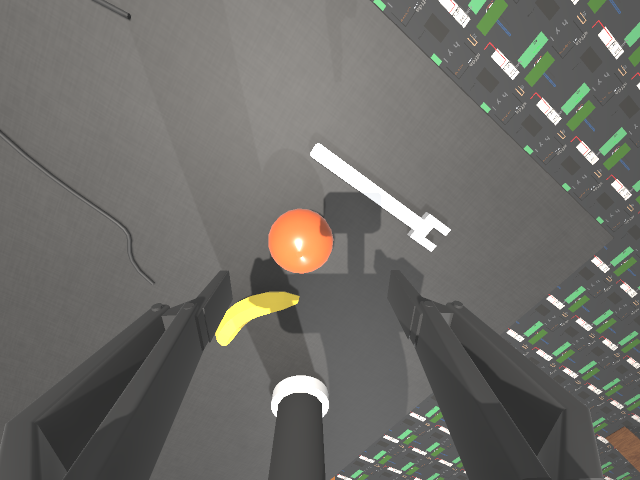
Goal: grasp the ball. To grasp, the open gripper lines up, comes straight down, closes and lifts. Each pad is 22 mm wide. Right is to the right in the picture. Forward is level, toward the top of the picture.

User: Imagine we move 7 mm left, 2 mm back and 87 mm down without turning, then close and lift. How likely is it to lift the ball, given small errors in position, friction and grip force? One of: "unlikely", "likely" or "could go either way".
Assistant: could go either way

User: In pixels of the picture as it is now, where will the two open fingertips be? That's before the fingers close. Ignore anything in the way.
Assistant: (251, 240) and (356, 241)

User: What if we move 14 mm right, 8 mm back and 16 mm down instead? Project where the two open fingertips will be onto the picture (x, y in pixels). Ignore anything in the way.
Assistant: (258, 282) and (399, 282)

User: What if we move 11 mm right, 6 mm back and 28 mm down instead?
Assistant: (256, 272) and (390, 271)

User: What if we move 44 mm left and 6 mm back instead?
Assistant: (166, 294) and (324, 292)

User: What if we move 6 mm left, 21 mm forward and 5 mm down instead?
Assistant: (220, 253) and (381, 253)
